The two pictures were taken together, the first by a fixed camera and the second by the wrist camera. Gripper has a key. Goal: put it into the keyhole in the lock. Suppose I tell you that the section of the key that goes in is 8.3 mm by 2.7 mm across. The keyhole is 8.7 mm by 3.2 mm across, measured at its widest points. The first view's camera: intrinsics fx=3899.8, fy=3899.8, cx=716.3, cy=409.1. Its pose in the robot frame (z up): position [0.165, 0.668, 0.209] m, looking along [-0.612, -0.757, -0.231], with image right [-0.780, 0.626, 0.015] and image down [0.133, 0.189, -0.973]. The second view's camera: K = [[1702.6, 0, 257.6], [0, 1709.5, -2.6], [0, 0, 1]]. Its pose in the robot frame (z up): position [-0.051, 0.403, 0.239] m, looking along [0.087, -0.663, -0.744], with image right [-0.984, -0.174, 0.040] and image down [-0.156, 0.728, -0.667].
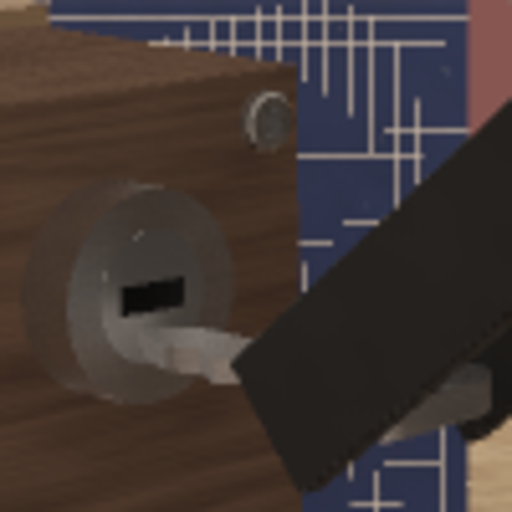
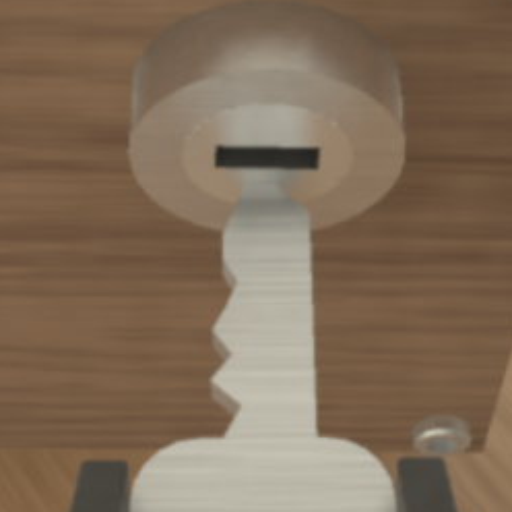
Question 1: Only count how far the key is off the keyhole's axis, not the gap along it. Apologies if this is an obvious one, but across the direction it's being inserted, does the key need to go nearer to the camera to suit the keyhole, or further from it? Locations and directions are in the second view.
nearer
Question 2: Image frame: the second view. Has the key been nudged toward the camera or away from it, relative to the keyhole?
Away from it
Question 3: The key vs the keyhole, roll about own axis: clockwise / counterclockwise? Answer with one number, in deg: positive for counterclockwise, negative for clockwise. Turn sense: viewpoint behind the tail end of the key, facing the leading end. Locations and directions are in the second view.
+3
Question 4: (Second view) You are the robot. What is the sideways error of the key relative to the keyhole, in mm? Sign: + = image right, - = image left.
-0.7 mm
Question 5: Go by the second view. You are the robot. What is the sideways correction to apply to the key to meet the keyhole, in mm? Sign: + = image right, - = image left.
+0.7 mm
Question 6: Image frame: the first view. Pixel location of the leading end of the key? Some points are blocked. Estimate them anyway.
(150, 343)
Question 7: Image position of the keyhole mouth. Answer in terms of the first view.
(152, 296)
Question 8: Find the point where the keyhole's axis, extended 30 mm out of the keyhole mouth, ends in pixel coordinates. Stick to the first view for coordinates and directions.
(350, 339)
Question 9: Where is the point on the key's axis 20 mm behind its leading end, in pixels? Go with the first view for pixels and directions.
(280, 372)
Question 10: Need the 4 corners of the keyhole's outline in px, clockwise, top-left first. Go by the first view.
(119, 288), (183, 276), (183, 305), (120, 317)
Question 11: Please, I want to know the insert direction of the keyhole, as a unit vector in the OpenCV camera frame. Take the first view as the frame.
[-0.76, -0.16, 0.63]
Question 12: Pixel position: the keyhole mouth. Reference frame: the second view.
(267, 157)
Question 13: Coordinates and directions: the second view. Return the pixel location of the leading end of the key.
(259, 193)
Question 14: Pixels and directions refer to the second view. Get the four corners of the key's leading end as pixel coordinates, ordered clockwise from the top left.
(245, 183), (274, 183), (274, 201), (245, 202)
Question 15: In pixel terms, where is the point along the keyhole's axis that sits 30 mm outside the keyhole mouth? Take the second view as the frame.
(272, 495)
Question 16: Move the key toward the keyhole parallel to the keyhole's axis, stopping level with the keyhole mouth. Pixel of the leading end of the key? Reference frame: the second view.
(259, 191)
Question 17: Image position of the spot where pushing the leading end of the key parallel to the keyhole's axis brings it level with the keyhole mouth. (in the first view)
(149, 342)
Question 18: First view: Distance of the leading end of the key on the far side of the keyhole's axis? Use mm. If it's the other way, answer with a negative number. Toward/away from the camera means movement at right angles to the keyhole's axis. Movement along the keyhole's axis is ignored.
+1.1
